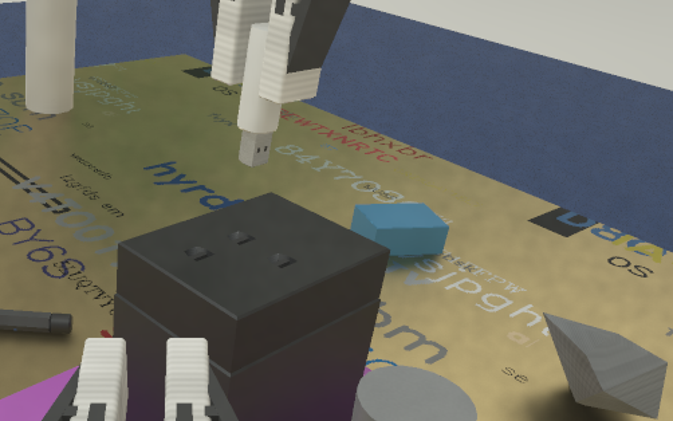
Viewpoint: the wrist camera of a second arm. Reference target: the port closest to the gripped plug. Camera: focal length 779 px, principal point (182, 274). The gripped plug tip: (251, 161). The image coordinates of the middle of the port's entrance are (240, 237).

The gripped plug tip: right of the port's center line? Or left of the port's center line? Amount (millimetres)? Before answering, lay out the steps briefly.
Bottom at (251, 161), port at (240, 237)
Gap along the axis ≈ 27.5 mm
Pushed straight in, it lands at (242, 234)
Its miss has a component of 2.0 px right
Scale that way ≈ 2.84 px/mm
Offset = 2.0 / 2.84 = 0.7 mm
Answer: right, 0.7 mm
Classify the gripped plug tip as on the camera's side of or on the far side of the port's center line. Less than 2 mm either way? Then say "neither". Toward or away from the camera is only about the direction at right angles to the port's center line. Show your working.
Bottom at (251, 161), port at (240, 237)
Gap along the axis ≈ 27.5 mm
Pushed straight in, it lands at (242, 234)
Its miss has a component of 3.6 px away from the camera
Scale that way ≈ 1.29 px/mm
Offset = 3.6 / 1.29 = 2.8 mm
Answer: far side
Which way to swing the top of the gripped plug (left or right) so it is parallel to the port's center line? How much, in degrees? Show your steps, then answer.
Bottom at (251, 161)
20 mm back along its center line: (260, 104)
If it were straight, that would be at (258, 104)
The difference has a component of 1.8 px right
At about 3.09 px/mm, that's 1.8 / 3.09 = 0.6 mm
Its top leans asin(0.6 / 20) = 2° that way, so its bottom points left
Answer: left, 2 degrees
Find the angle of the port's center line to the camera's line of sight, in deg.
63 degrees
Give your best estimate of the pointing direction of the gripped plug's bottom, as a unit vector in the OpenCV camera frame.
[-0.10, 0.86, 0.50]
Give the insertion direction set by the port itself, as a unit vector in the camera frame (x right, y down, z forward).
[-0.07, 0.86, 0.50]
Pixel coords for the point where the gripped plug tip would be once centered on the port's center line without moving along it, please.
(249, 164)
